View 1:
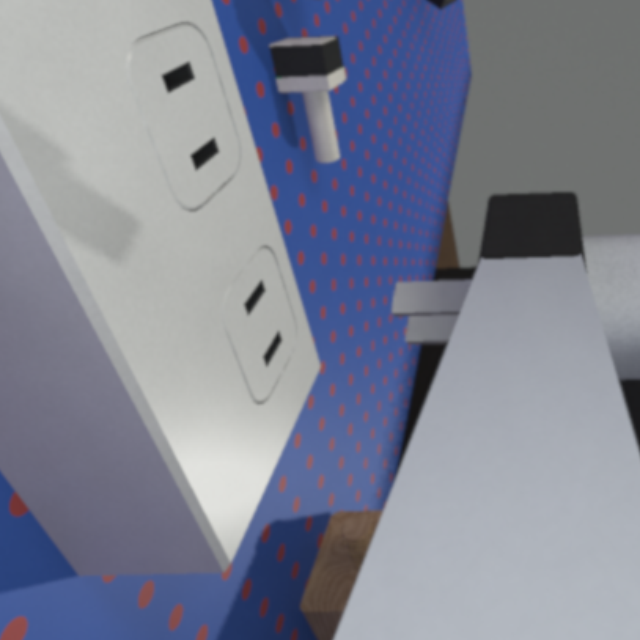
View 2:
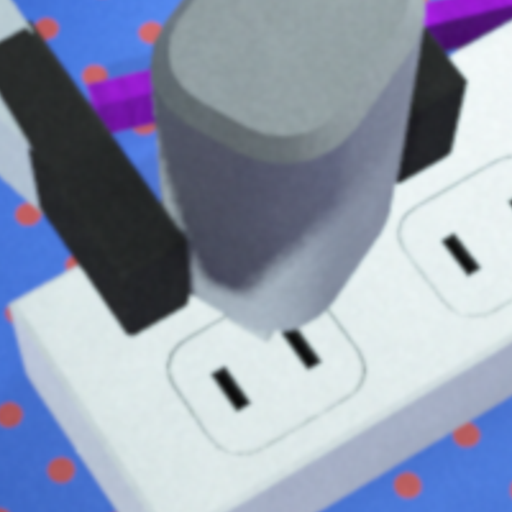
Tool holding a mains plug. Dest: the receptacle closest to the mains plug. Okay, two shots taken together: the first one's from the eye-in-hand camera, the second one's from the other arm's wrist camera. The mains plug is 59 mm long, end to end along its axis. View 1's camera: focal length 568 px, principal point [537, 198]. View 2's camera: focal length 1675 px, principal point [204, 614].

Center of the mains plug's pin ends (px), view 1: [400, 314]
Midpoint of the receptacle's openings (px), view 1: [264, 323]
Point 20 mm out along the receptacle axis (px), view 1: [367, 320]
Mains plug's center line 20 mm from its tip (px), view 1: [503, 311]
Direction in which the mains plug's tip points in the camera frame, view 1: [-1.00, 0.03, -0.01]
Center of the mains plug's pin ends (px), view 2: [275, 292]
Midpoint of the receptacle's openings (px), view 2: [266, 368]
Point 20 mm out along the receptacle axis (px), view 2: [269, 304]
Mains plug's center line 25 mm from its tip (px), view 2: [280, 197]
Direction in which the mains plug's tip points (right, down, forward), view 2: [0.02, 0.28, 0.96]
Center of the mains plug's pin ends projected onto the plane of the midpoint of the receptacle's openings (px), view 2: [271, 376]
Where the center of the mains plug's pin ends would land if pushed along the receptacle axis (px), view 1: [268, 318]
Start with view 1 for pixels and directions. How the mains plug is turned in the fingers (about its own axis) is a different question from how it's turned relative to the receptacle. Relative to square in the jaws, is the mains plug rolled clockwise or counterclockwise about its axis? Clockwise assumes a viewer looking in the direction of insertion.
Counterclockwise
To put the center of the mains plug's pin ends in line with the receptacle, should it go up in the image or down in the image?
Down
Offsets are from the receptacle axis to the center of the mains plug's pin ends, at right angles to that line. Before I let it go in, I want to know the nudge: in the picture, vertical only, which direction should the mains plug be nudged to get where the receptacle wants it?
Down
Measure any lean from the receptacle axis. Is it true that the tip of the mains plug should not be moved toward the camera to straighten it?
Yes
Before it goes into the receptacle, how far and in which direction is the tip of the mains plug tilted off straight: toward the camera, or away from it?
2° toward the camera
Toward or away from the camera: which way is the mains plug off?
Away from the camera
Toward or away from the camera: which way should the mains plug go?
Toward the camera
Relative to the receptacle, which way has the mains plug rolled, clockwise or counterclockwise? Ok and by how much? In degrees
25° counterclockwise
